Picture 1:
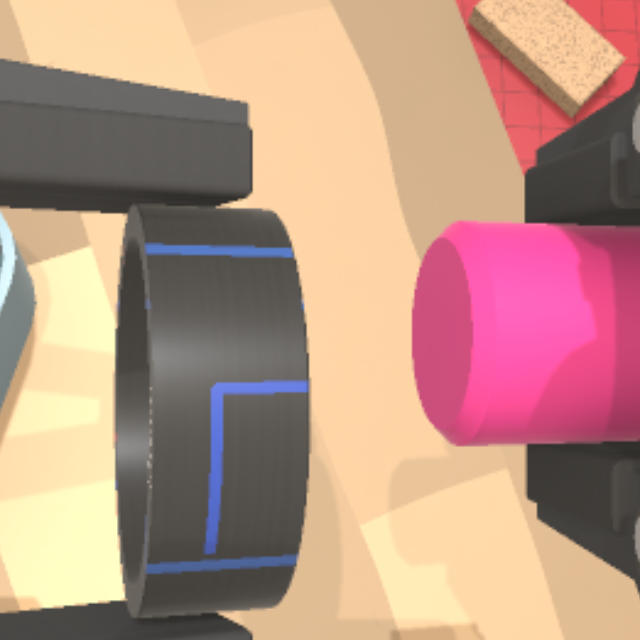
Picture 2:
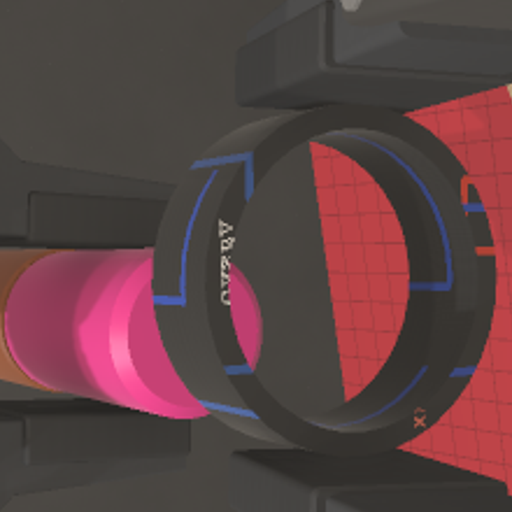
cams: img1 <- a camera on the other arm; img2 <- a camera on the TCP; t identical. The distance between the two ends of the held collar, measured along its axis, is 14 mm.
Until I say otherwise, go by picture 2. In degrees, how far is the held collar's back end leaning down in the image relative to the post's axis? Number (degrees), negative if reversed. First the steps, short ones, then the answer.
Leading end at [297, 279]
10 mm back along its center line: [340, 280]
If it were straight, that would be at [340, 280]
The difference has a component of 0.1 px down in the image
At about 8.03 px/mm, that's 0.1 / 8.03 = 0.0 mm
Its back end leans asin(0.0 / 10) = 0° that way
Answer: 0

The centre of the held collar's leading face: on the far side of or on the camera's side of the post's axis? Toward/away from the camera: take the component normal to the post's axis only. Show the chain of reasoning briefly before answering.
Picture 2: leading end at [297, 279], post at [194, 333]
Picture 1: leading end at [266, 407], post at [440, 333]
Let g be the gap along the axis, d the offset away from picture 2's camera, and s the offset downward in picture 2
s ≈ -8.2 mm
In picture 2 it looks 12.7 mm out along the axis: 0.47 g + 0.88 d + 0.04 s = 12.7
In picture 1 it looks 18.8 mm out along the axis: 0.95 g + 0.32 d - 0.01 s = 18.8
Solving: g = 17.9 mm, d = 5.2 mm
Answer: far side

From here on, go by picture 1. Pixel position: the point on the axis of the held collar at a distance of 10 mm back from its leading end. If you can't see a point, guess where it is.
[172, 408]

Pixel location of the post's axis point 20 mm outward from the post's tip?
[258, 333]

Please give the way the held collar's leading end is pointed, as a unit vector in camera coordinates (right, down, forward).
[0.93, 0.00, 0.36]

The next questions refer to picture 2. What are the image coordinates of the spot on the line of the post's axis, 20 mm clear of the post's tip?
[266, 341]

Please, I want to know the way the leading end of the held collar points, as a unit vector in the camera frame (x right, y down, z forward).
[-0.46, -0.03, 0.89]

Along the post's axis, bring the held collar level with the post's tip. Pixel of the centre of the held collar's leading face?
[230, 278]

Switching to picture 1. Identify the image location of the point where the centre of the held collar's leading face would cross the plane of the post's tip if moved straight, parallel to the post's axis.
[424, 404]
